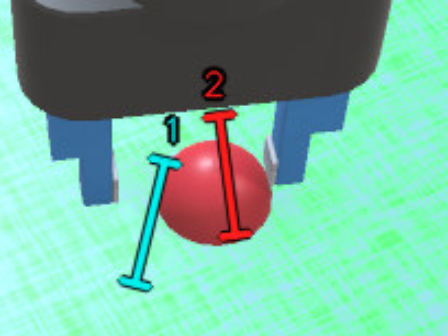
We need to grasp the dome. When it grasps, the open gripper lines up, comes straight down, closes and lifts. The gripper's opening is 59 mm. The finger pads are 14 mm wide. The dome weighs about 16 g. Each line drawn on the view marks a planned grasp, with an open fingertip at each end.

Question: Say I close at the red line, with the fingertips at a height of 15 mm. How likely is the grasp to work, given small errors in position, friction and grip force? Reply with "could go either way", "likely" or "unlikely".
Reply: unlikely
